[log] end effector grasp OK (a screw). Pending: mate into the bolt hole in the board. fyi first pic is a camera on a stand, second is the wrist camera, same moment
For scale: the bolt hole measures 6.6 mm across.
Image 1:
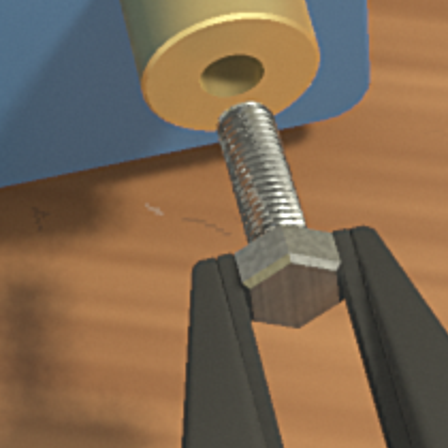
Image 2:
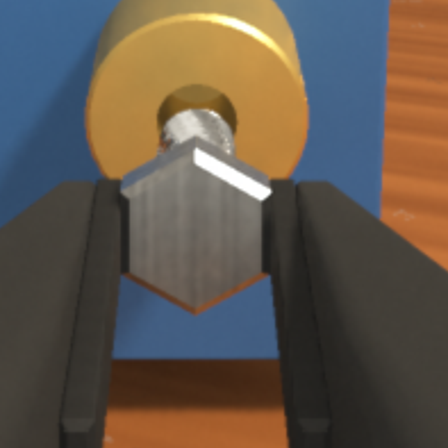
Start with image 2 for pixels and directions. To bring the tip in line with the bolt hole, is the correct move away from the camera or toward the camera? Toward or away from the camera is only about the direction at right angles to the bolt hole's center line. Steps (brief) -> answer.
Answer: Image 2: tip at (196, 144), bolt hole at (196, 122)
Image 1: tip at (244, 121), bolt hole at (232, 75)
Let g be the gap along the axis, d the offset away from image 2's camera, and s the offset to the right in image 2
s ≈ 0.0 mm
In image 2 it looks 1.7 mm out along the axis: 0.36 g + 0.93 d = 1.7
In image 1 it looks 4.7 mm out along the axis: 0.79 g + 0.61 d + 0.06 s = 4.7
Solving: g = 6.5 mm, d = -0.7 mm
So: Away
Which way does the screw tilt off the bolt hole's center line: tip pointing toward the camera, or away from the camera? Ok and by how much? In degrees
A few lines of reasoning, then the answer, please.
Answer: If it were straight, the screw would be seen about 22° from end-on
It's seen about 14° from end-on
Its tail end leans 22 - 14 = 8° toward the camera, so its tip points away from the camera
So: Away, 8°
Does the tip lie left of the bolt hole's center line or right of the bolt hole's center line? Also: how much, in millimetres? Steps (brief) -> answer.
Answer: Tip at (196, 144), bolt hole at (196, 122)
Gap along the axis ≈ 6.5 mm
Pushed straight in, it lands at (196, 114)
Its miss has a component of 0.4 px left
Scale that way ≈ 12.25 px/mm
Offset = 0.4 / 12.25 = 0.0 mm
So: 0.0 mm
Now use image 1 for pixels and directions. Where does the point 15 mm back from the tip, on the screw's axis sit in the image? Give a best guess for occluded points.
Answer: (275, 228)
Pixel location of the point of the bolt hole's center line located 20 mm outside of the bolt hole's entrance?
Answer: (275, 233)
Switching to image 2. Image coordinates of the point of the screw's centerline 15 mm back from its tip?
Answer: (195, 197)
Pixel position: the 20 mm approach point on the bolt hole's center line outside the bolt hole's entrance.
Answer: (197, 225)
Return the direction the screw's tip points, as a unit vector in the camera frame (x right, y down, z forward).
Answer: [0.00, -0.18, 0.98]
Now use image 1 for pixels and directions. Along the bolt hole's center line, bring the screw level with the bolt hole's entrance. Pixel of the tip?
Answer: (231, 71)
